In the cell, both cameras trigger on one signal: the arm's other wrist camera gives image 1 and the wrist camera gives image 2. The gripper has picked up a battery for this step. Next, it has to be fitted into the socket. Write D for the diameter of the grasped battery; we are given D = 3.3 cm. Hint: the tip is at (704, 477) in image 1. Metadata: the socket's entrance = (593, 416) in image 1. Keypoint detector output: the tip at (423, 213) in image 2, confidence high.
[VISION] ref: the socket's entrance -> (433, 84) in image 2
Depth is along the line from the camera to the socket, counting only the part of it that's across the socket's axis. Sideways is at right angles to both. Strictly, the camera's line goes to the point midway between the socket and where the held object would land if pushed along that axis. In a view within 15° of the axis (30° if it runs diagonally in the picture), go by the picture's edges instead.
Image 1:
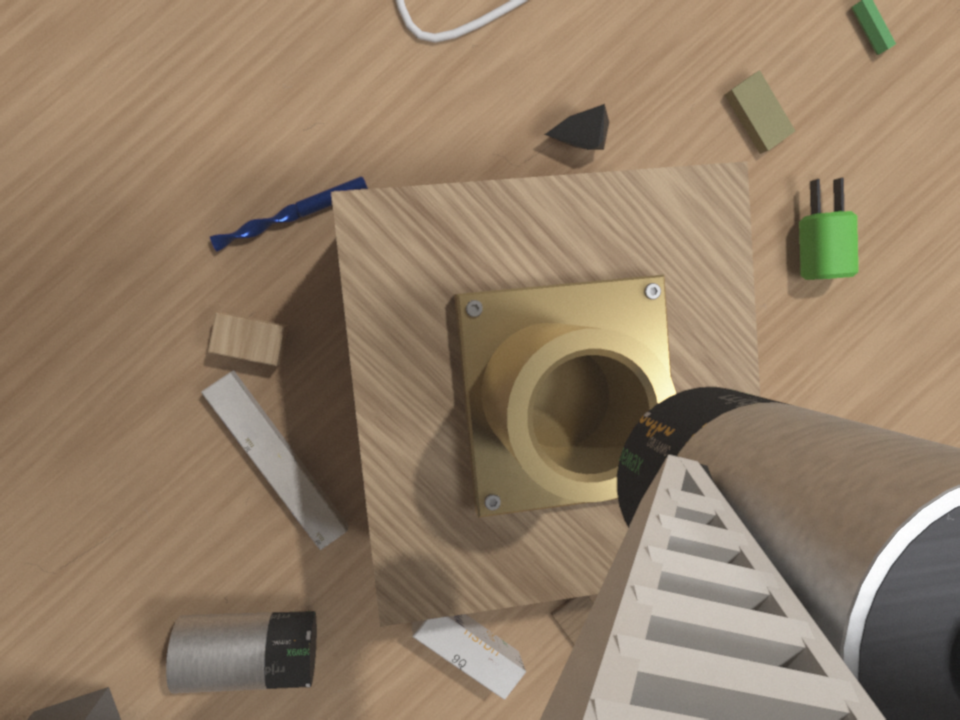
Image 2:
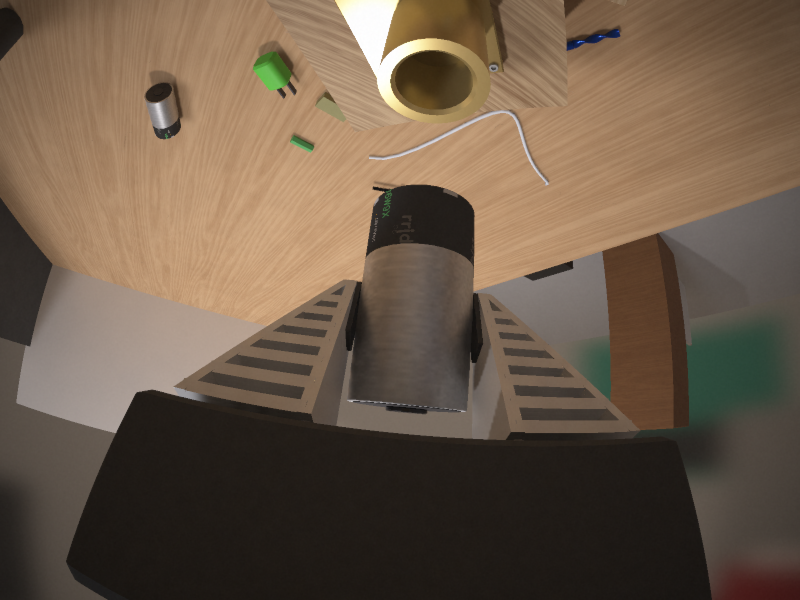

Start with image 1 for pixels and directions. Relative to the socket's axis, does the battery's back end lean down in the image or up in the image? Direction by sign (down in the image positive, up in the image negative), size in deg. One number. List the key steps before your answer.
Tip at (704, 477)
50 mm back along its center line: (918, 598)
If it were straight, that would be at (919, 597)
The difference has a component of 1.6 px down in the image
At about 9.42 px/mm, that's 1.6 / 9.42 = 0.2 mm
Its back end leans asin(0.2 / 50) = 0° that way
Answer: 0
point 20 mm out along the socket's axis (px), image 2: (431, 115)
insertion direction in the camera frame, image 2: [0.10, -0.94, 0.31]
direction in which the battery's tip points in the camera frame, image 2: [0.10, -0.94, 0.31]
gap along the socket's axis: 67.0 mm
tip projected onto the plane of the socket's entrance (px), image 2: (433, 84)
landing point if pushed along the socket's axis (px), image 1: (593, 416)
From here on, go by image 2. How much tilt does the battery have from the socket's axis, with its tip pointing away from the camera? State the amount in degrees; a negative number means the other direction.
0
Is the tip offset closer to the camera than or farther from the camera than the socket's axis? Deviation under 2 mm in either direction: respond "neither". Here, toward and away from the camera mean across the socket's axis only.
neither
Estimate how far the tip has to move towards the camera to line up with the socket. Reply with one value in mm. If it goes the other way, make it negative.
0.0
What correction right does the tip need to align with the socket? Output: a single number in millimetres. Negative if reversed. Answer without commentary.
0.0
